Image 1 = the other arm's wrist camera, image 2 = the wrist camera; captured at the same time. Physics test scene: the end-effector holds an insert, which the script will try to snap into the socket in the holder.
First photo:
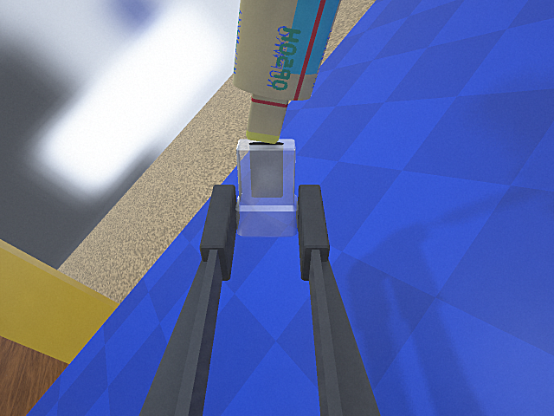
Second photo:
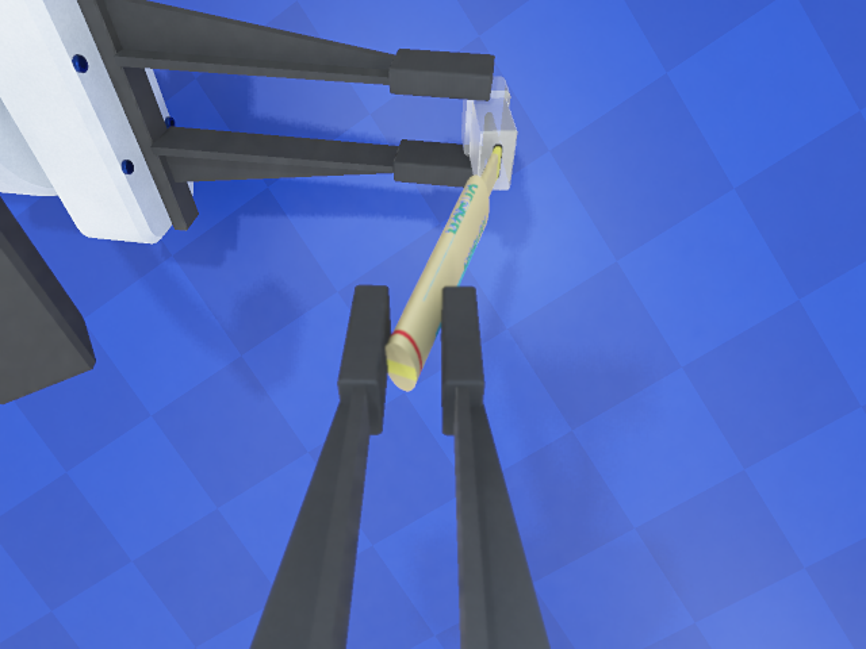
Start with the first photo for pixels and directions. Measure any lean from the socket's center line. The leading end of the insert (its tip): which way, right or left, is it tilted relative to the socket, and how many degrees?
Left, 10°
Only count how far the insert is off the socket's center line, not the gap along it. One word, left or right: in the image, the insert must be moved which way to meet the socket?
right
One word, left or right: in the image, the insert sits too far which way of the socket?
left
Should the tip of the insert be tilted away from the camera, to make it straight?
No
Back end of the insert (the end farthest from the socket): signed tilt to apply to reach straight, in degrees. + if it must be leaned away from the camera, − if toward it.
25°
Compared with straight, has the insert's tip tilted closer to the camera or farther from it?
Farther from the camera.
